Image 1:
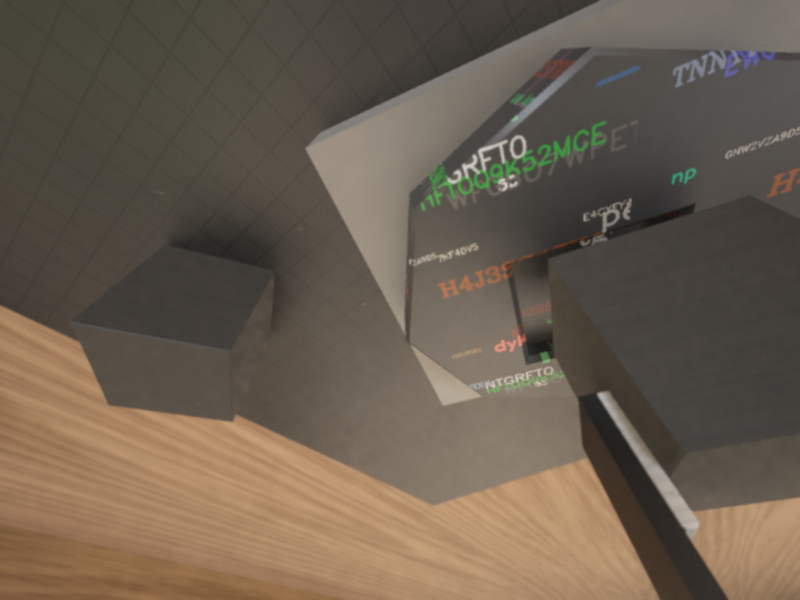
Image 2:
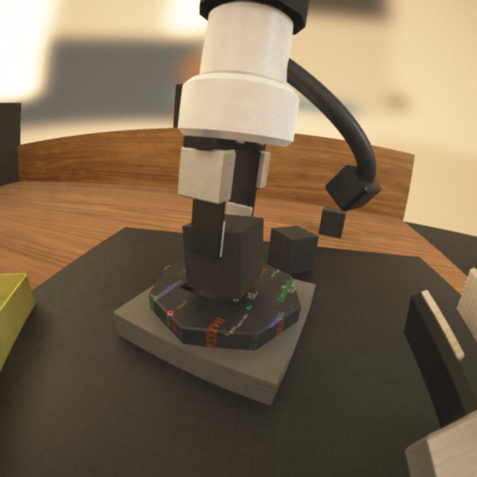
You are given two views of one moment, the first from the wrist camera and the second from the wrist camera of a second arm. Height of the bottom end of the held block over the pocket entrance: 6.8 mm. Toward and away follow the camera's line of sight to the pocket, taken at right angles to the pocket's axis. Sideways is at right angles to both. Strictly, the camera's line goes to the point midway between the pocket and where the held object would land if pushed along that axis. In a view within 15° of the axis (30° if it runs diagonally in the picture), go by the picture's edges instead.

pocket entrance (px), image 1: (594, 300)
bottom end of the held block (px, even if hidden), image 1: (629, 291)
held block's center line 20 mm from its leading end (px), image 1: (684, 350)
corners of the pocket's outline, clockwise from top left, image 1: (513, 267), (685, 213), (661, 327), (530, 360)
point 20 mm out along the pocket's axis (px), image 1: (635, 349)
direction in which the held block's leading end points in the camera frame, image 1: [-0.05, -0.67, 0.74]
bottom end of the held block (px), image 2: (226, 280)
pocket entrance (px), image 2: (221, 283)
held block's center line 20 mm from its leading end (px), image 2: (225, 255)
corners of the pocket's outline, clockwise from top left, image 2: (183, 287), (211, 265), (256, 278), (234, 304)
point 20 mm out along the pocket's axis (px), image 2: (222, 259)
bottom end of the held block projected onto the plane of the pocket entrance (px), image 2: (225, 288)
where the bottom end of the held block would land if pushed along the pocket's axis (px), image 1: (615, 276)

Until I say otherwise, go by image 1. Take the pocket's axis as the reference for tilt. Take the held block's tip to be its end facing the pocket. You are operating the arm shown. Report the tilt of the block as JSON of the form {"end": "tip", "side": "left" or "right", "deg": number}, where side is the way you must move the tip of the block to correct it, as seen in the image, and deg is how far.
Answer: {"end": "tip", "side": "left", "deg": 2}

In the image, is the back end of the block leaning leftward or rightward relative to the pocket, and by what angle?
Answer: Leftward, 2°

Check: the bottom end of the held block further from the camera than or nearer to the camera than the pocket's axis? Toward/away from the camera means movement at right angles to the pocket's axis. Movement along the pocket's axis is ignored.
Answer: nearer

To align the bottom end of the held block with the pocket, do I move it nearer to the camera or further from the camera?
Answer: further

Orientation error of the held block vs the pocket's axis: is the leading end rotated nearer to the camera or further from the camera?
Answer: nearer

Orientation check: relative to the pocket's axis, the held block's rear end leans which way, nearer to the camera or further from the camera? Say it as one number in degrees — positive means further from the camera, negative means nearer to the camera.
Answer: 4

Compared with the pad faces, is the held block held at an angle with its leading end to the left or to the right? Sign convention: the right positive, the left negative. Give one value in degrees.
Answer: 0

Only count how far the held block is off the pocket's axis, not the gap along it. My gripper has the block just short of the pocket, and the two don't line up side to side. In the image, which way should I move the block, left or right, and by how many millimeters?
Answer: Left, 8.2 mm

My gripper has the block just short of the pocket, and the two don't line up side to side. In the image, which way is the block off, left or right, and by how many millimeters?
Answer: Right, 8.2 mm

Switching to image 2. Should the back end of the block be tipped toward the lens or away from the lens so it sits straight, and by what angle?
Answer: Toward the lens, 2°

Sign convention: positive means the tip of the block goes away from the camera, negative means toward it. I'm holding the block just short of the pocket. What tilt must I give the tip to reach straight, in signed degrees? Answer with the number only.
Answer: 2
